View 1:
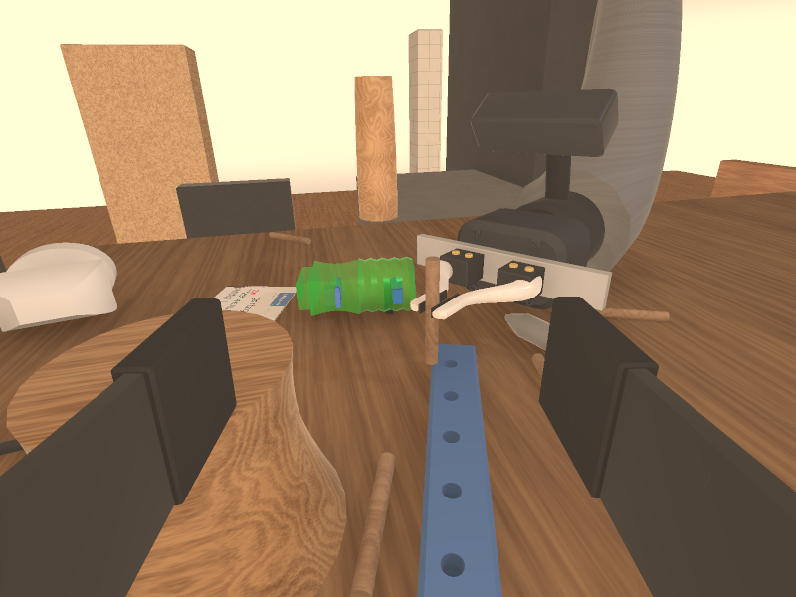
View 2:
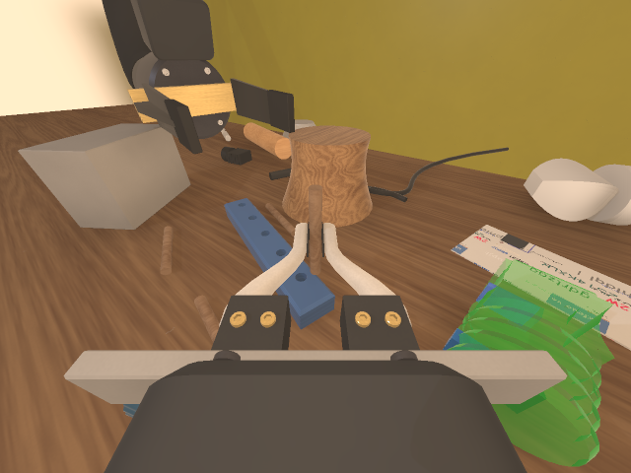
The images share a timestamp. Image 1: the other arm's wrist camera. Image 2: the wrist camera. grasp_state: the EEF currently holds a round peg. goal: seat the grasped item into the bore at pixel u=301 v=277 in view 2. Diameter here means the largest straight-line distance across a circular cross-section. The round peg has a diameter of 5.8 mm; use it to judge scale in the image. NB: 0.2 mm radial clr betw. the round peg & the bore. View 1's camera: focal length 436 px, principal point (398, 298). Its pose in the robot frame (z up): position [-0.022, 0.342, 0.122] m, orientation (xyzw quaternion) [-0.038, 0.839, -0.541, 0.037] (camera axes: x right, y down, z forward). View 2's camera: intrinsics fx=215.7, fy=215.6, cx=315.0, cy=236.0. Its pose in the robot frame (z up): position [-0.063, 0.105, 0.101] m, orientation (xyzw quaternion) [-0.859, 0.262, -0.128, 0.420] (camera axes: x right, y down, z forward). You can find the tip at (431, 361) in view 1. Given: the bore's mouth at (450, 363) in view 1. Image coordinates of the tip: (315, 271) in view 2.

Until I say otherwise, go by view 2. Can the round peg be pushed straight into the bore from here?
No. Move the round peg 7.9 mm to the left and 3.6 mm nearer to the camera. Then slide it straight in.
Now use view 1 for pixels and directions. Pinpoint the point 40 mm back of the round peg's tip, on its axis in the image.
(432, 279)
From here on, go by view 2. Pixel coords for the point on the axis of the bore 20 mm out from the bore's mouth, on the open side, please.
(299, 248)
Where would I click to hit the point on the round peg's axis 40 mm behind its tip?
(315, 207)
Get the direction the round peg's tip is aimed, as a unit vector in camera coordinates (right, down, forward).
[0.00, 0.79, 0.61]
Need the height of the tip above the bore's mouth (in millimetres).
0.3 mm
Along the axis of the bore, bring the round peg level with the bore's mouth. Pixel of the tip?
(315, 271)
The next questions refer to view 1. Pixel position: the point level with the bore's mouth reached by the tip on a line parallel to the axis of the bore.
(431, 362)
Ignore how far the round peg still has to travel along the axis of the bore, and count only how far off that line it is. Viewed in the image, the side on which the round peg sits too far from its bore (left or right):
Left
